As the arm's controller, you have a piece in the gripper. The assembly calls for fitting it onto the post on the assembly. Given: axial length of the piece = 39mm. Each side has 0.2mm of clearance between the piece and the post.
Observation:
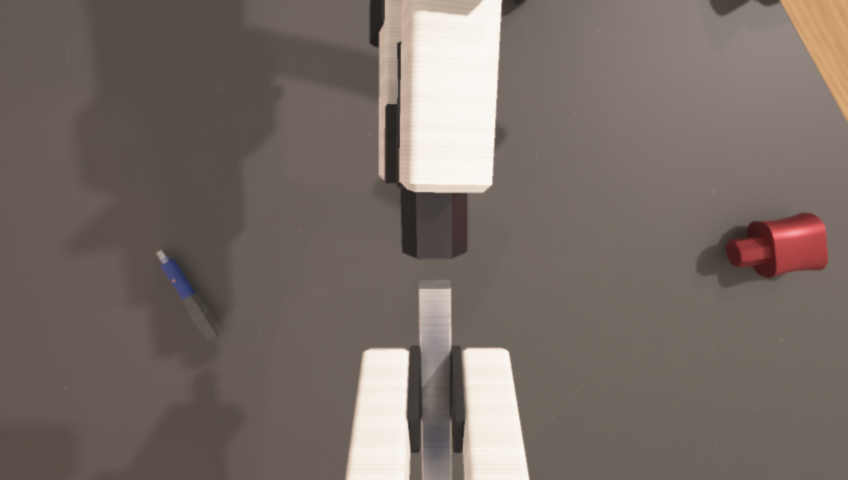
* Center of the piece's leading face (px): [434, 253]
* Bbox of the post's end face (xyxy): [418, 279, 451, 289]
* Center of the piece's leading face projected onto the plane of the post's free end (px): [434, 284]
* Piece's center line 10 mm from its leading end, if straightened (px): [434, 203]
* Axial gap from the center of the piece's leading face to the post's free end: 6.3 mm
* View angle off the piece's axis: 78 degrees
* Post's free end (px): [434, 284]
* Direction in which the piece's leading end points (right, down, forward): [0.01, 0.98, 0.18]
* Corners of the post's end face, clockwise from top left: [419, 280], [449, 279], [451, 288], [418, 289]
